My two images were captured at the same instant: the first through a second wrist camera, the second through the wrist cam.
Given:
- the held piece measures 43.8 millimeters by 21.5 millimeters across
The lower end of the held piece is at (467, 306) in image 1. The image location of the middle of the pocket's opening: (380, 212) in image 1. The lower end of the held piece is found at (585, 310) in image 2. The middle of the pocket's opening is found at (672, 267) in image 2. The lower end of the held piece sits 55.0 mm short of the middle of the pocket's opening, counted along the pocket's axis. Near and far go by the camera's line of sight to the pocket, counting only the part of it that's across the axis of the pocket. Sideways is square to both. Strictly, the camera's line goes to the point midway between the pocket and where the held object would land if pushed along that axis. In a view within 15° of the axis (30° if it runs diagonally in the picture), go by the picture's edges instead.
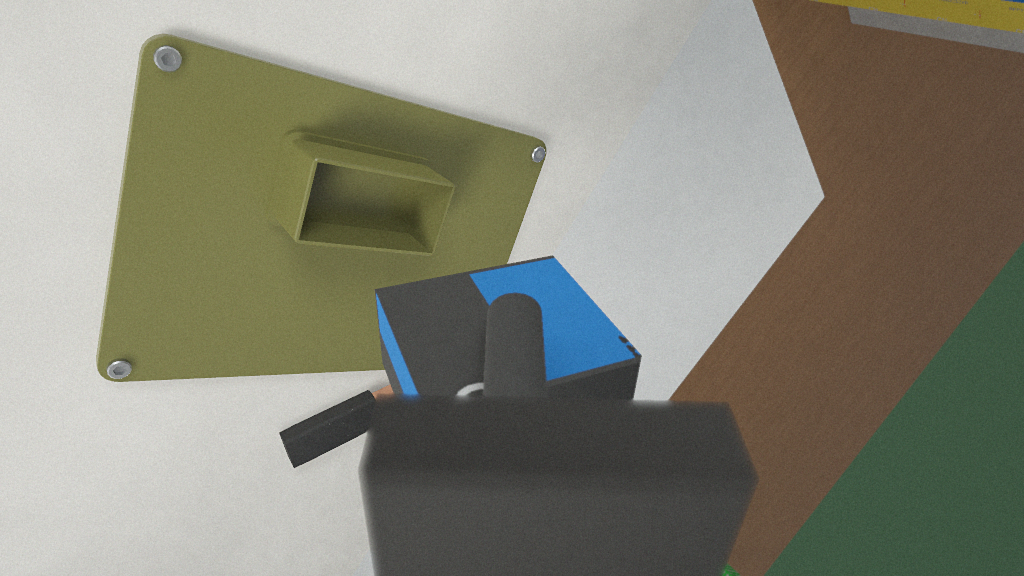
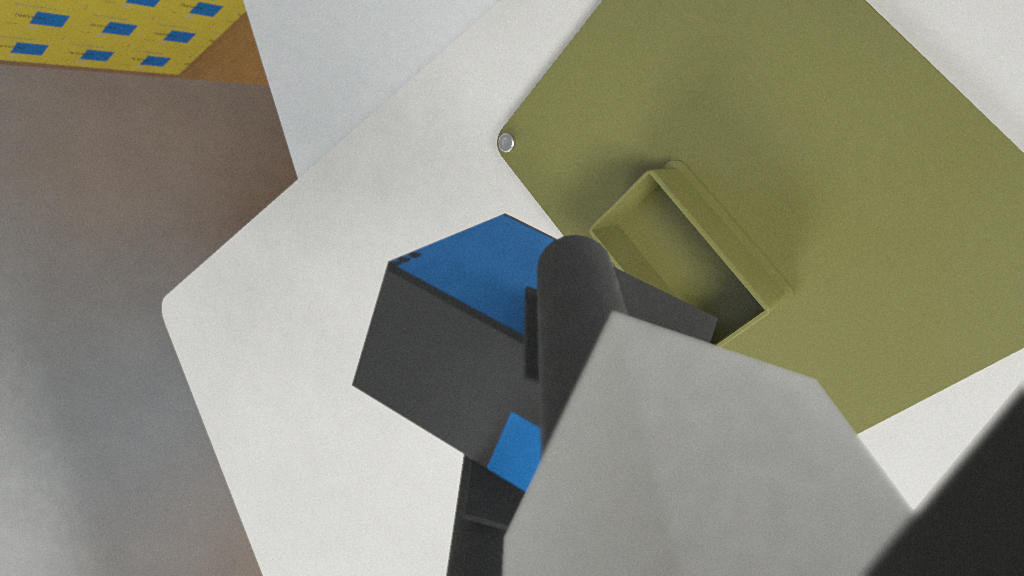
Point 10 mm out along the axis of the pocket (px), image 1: (395, 224)
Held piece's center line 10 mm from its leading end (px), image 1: (481, 330)
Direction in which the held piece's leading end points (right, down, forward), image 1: [-0.38, -0.53, 0.76]
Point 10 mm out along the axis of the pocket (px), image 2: (657, 273)
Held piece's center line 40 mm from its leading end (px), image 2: (503, 398)
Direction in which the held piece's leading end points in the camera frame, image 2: [0.39, -0.27, 0.88]
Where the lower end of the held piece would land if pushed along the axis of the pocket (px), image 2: (685, 265)
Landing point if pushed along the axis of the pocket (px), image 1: (372, 221)
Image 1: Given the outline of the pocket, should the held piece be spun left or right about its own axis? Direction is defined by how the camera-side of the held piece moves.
Right
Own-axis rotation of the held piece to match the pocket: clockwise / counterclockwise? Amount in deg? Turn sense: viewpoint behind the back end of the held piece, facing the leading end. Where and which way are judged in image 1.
Clockwise, 22°
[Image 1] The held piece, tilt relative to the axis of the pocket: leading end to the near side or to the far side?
Far side
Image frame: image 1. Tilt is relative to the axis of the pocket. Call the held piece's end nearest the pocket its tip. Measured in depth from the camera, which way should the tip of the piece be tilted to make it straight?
Toward the camera
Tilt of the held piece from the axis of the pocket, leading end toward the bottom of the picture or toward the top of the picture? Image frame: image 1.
Up
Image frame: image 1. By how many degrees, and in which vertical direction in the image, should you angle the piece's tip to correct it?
11° down
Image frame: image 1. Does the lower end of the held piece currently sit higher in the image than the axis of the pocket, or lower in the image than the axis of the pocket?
Lower
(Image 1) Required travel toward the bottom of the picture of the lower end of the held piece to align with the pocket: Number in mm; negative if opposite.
-3.8
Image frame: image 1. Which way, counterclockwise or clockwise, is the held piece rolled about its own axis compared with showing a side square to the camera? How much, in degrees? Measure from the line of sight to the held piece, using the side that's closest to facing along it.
Clockwise, 24°
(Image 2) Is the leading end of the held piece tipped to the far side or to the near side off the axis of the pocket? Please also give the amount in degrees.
Far side, 9°
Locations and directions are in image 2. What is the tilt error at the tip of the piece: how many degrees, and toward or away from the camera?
9° away from the camera
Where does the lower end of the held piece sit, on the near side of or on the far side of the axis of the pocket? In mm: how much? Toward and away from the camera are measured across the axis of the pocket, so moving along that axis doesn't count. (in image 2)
Near side, 3.6 mm
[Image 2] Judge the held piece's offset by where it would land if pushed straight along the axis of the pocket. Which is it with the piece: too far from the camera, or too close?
Too close to the camera, 3.6 mm.
